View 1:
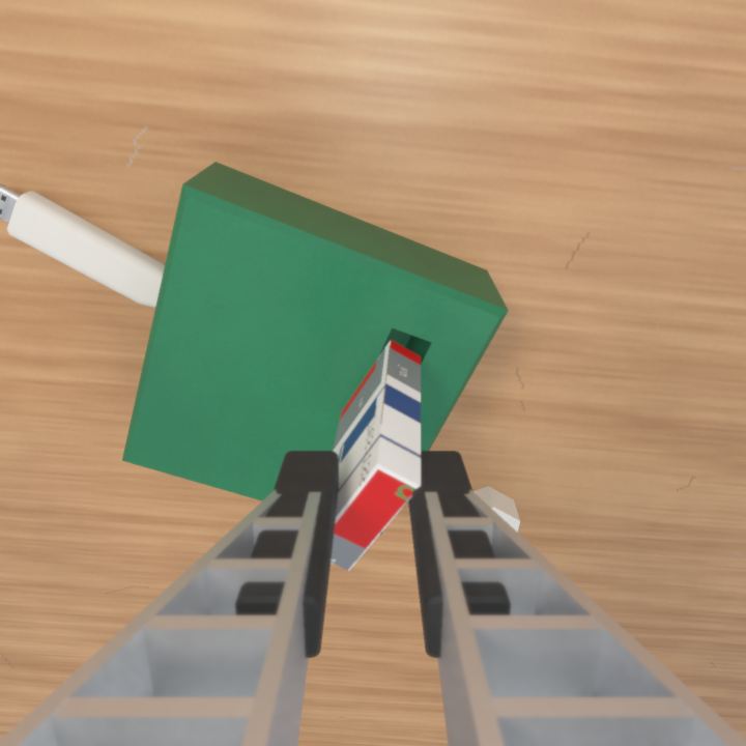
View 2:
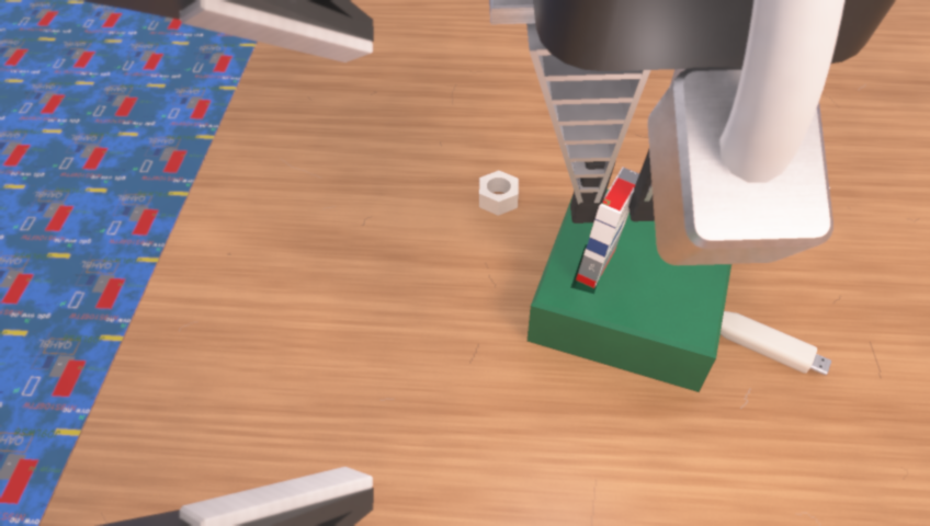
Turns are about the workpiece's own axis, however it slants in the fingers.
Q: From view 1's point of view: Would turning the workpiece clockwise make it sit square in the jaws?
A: no
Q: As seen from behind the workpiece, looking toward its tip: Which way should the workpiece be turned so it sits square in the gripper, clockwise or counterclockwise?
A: counterclockwise
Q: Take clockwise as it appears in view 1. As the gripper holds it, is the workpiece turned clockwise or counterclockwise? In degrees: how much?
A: clockwise, 31°
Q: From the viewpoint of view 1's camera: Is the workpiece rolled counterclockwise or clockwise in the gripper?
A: clockwise
